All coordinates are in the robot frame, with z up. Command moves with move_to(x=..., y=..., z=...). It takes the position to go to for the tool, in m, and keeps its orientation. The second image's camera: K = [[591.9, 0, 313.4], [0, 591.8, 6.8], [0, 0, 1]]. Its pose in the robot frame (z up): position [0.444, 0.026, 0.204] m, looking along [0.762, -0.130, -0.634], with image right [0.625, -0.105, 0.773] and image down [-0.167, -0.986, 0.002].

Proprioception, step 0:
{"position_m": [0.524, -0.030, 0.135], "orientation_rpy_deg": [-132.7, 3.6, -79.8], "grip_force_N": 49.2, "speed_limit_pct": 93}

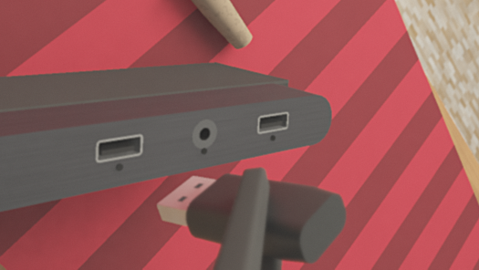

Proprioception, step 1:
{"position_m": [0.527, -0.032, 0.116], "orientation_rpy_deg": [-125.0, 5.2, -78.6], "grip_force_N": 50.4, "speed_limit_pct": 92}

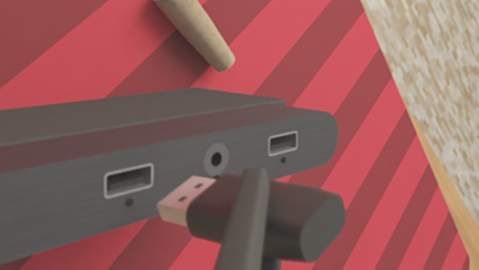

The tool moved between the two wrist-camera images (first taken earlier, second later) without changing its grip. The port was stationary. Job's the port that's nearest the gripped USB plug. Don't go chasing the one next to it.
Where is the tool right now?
[0.527, -0.032, 0.116]

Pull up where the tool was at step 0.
[0.524, -0.030, 0.135]
